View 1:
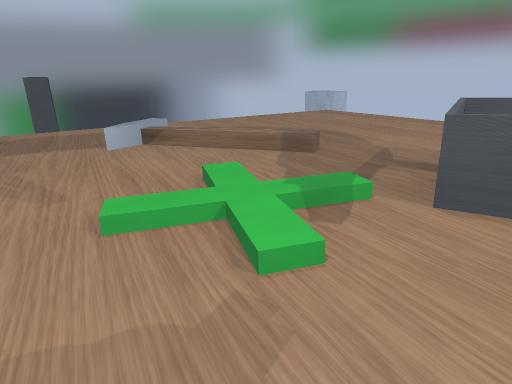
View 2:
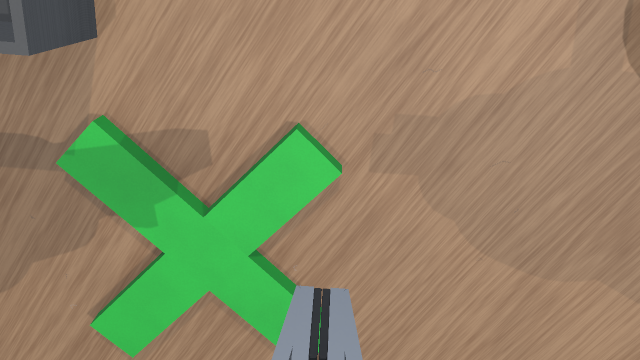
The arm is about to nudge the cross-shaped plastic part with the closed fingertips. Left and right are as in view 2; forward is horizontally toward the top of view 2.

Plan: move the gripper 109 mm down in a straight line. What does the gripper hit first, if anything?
The cross-shaped plastic part
